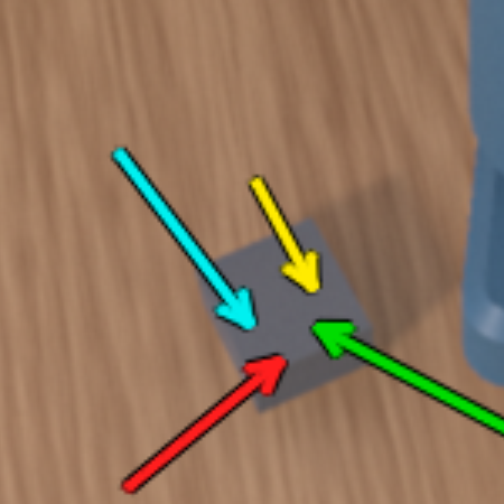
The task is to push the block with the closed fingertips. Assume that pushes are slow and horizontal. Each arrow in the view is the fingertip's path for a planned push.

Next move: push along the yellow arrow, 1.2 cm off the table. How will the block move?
It slides, and turns clockwise by about 35° (seen from above).
